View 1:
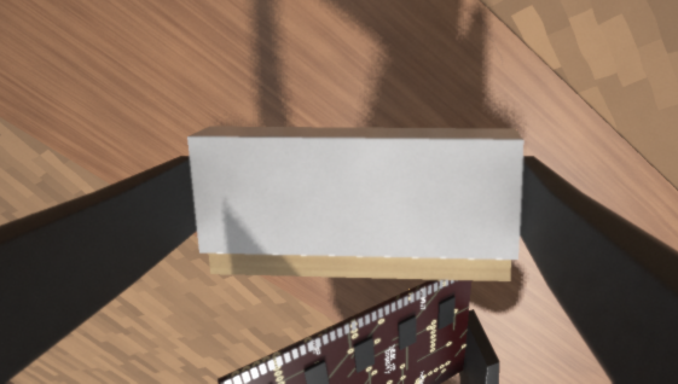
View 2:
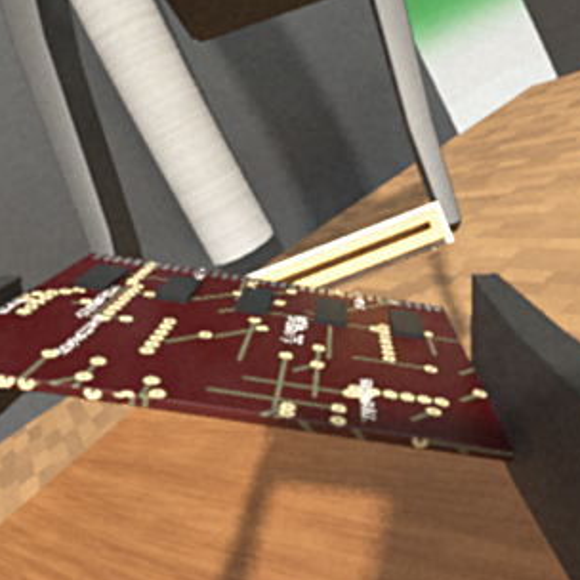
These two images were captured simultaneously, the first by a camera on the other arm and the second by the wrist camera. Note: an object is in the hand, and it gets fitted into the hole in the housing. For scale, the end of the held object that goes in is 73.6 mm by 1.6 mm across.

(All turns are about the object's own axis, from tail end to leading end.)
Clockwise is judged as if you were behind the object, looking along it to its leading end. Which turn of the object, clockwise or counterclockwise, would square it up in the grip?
Counterclockwise
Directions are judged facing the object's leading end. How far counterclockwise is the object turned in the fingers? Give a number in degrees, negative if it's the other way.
9.3
